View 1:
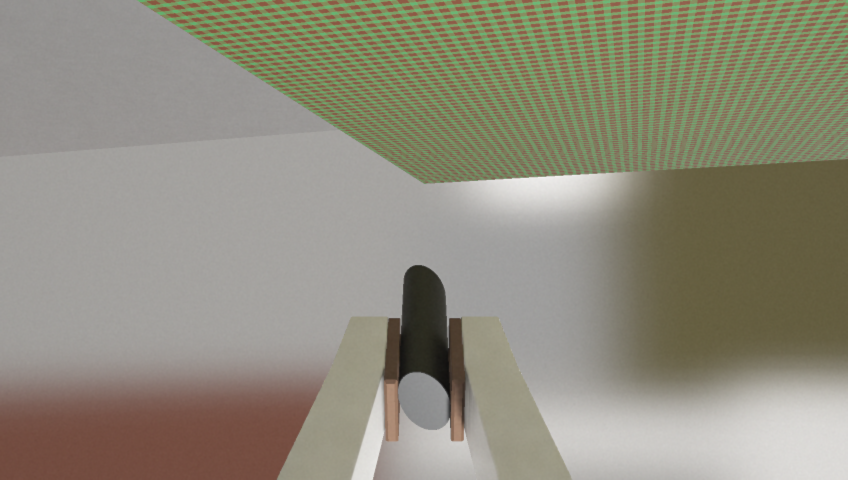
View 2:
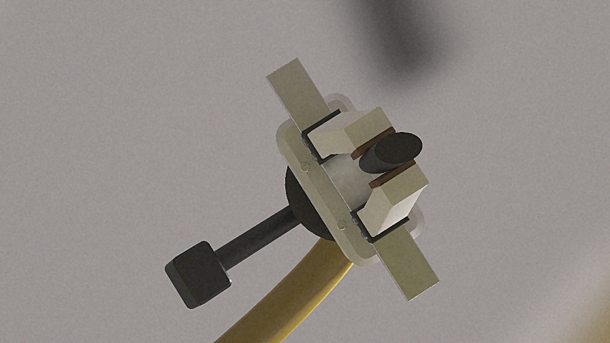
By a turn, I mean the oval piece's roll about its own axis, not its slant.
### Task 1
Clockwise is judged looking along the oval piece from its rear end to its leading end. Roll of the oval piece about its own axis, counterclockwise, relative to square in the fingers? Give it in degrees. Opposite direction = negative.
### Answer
22

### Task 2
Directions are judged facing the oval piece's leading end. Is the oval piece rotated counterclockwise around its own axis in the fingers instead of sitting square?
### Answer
no

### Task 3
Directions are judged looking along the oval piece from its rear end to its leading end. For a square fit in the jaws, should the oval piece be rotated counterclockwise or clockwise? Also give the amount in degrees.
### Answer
clockwise, 22 deg

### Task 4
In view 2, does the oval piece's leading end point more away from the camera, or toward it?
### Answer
toward
